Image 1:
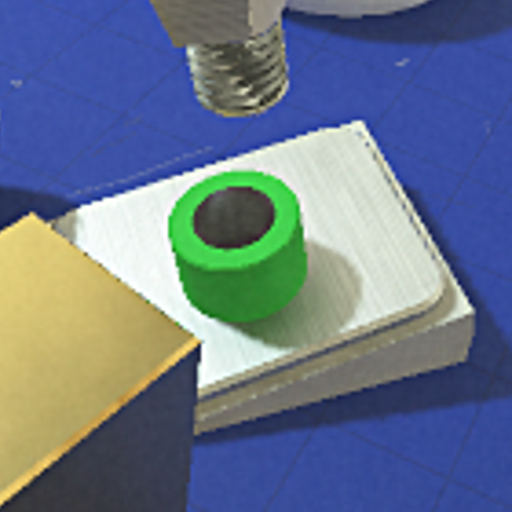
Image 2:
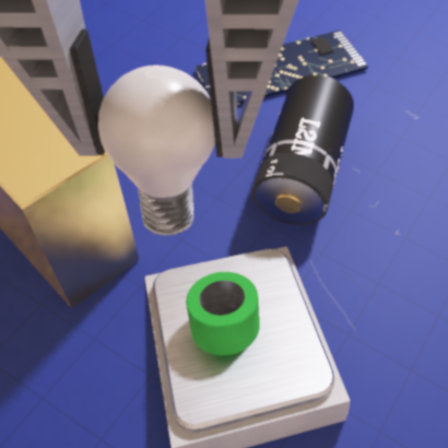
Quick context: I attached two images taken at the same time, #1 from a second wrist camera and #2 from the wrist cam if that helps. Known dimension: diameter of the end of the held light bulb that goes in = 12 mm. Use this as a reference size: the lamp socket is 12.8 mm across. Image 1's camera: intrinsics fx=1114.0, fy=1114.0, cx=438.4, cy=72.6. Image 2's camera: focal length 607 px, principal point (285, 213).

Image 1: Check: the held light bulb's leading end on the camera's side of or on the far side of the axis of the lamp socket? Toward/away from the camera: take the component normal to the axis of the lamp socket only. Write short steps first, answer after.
Image 1: leading end at (242, 89), lamp socket at (234, 216)
Image 2: leading end at (168, 219), lamp socket at (222, 297)
Let g be the gap along the axis, d the offset away from image 1's camera, and s the offset to the right in image 1
s ≈ 4.3 mm
In image 1 it looks 15.5 mm out along the axis: 0.66 g + 0.75 d - 0.01 s = 15.5
In image 2 it looks -10.2 mm across the axis (right is positive): 1.0 d - 0.06 s = -10.2
Solving: g = 34.8 mm, d = -9.9 mm
=> Camera's side

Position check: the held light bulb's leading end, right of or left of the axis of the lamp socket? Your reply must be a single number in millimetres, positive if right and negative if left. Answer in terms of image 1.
4.3

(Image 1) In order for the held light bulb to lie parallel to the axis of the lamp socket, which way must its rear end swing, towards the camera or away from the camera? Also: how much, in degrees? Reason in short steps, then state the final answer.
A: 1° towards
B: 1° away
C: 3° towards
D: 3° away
If it were straight, the held light bulb would be seen about 48° from end-on
It's seen about 51° from end-on
Its rear end leans 51 - 48 = 3° away from the camera, so its leading end points towards the camera
=> C

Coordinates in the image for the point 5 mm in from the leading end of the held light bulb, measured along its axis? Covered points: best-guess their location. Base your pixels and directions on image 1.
(237, 58)

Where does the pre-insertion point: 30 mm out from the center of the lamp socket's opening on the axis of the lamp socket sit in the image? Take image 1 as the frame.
(205, 71)

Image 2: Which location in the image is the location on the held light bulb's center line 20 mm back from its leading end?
(161, 150)

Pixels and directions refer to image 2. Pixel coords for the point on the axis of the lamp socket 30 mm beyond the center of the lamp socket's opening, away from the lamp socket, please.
(212, 218)

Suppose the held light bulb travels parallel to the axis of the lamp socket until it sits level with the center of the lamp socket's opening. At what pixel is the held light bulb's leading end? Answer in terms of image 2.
(185, 312)

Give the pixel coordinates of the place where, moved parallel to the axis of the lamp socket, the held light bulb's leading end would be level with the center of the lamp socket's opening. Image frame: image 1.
(271, 261)

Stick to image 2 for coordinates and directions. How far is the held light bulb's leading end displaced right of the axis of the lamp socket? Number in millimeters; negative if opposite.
-10.4

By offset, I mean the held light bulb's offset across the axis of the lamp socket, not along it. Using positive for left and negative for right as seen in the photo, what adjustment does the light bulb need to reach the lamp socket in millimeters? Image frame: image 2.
-10.4 mm

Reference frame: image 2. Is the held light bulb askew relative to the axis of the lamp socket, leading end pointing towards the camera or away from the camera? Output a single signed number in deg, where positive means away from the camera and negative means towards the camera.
1
